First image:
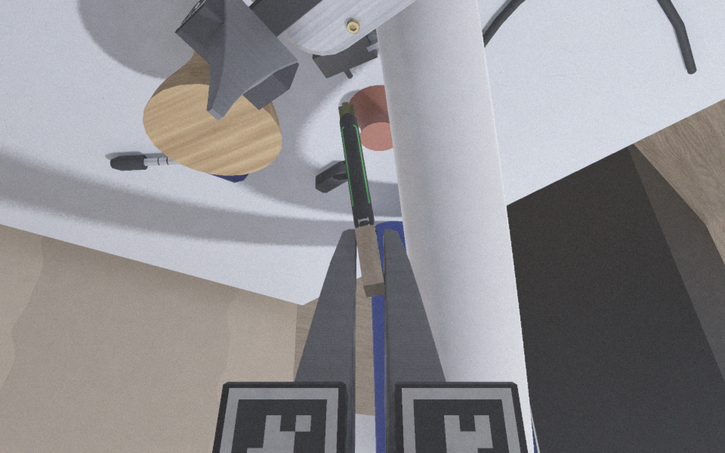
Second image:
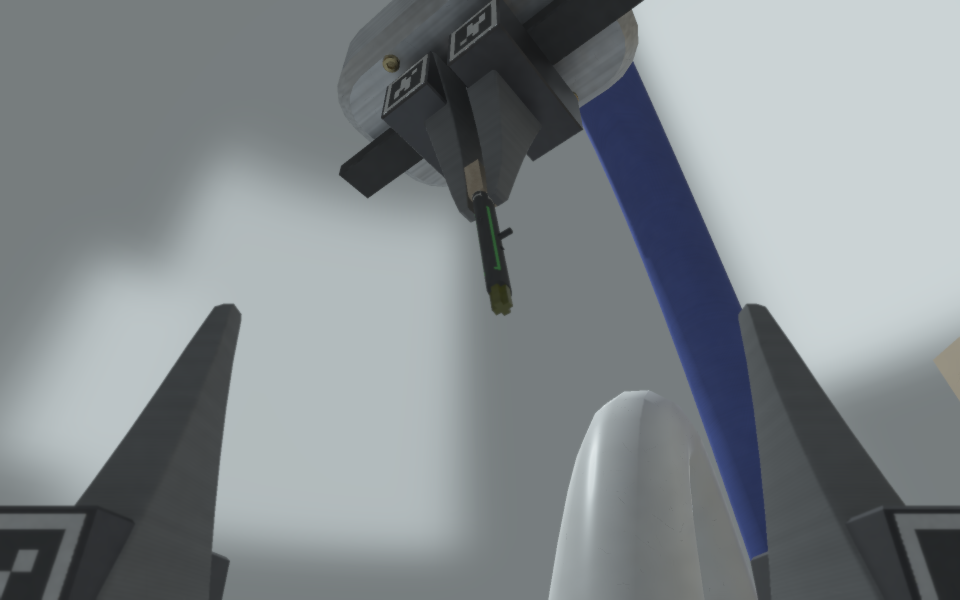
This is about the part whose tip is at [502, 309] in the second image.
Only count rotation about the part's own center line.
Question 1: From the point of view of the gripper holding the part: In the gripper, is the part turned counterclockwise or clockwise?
counterclockwise
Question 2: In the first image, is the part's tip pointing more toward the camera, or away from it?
away
